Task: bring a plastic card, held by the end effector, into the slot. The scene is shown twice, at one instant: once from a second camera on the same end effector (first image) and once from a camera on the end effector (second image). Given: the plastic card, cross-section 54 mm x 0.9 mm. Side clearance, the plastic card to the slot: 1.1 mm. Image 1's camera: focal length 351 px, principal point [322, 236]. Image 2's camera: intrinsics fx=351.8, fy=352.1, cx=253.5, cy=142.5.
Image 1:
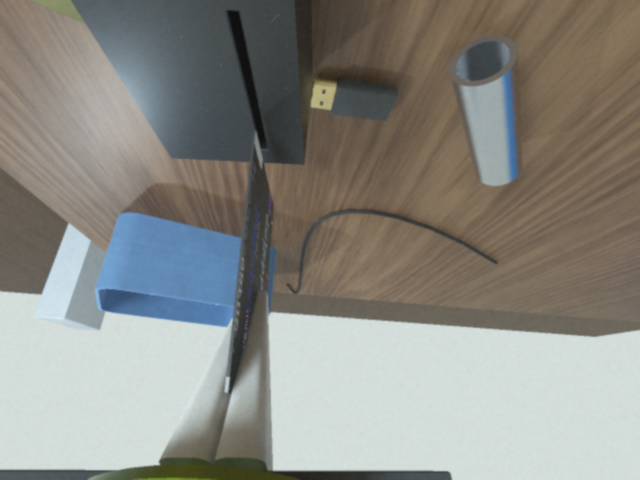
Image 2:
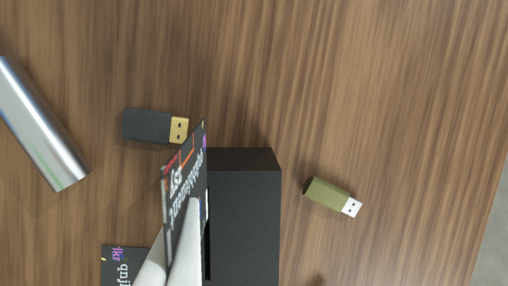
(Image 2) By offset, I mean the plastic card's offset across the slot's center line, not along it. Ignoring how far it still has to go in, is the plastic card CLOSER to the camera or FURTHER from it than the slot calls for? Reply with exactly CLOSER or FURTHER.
CLOSER
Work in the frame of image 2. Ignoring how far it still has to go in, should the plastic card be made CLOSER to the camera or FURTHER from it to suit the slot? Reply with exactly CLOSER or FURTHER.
FURTHER
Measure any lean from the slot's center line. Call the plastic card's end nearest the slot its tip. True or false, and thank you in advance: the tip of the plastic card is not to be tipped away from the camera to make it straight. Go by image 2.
False
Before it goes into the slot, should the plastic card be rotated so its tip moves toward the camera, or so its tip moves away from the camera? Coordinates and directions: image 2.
It should be rotated so its tip moves away from the camera.
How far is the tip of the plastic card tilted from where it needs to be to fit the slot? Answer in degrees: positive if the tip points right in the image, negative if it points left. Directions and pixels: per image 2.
+2.4°
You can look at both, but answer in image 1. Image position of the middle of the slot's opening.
[251, 96]
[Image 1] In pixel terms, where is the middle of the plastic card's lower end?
[265, 173]
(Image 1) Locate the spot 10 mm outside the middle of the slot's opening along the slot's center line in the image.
[247, 120]
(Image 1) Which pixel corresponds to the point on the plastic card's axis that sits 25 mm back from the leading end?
[260, 226]
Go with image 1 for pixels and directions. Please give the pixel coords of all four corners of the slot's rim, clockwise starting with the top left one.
[226, 11], [238, 12], [267, 149], [260, 149]
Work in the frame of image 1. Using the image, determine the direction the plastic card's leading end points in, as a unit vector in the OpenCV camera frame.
[0.00, -0.91, 0.42]
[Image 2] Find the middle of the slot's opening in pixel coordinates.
[206, 235]
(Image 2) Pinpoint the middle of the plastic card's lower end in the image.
[205, 168]
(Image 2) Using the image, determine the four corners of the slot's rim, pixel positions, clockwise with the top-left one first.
[202, 187], [208, 187], [210, 280], [204, 280]
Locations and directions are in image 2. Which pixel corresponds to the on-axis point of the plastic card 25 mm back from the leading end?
[198, 185]
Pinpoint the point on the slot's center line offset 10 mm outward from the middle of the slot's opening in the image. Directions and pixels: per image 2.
[205, 244]
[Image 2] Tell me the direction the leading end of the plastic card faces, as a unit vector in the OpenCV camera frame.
[0.00, -0.23, 0.97]
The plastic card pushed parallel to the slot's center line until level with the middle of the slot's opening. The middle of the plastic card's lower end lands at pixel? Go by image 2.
[206, 166]
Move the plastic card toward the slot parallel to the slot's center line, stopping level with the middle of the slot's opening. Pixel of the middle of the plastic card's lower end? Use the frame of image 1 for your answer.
[266, 166]
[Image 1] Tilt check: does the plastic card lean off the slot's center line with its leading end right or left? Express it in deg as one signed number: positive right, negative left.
-2.3
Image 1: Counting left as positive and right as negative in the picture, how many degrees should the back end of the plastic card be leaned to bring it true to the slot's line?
2.3°
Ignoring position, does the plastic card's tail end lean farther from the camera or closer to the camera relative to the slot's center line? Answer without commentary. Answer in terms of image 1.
closer
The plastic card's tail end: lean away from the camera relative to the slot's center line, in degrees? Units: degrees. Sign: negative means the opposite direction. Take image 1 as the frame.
-1.7
